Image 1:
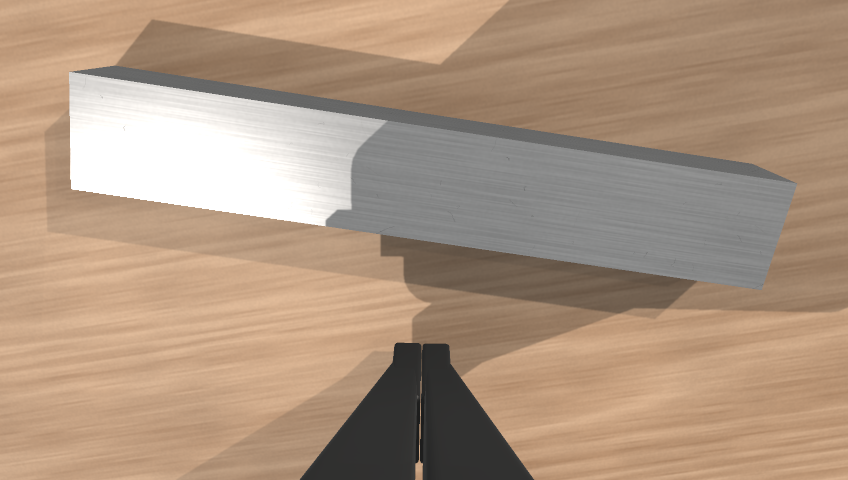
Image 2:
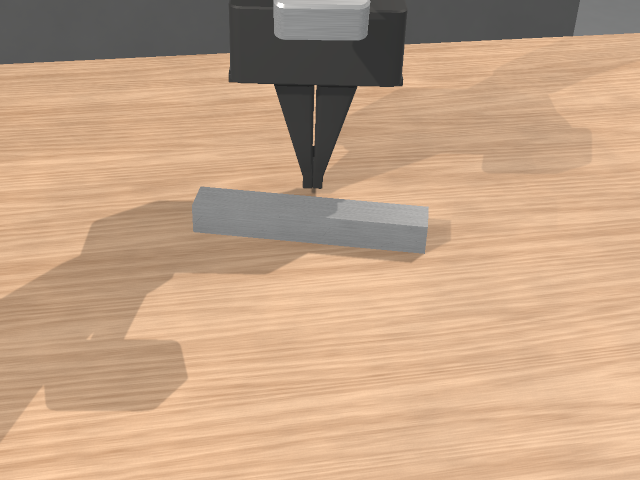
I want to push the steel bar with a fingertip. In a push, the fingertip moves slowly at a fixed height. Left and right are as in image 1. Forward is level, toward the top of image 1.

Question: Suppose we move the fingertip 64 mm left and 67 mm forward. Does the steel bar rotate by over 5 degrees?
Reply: Yes

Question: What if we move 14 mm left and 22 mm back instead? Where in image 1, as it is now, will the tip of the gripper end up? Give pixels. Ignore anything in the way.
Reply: (370, 446)

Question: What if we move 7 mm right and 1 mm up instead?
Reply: (449, 375)
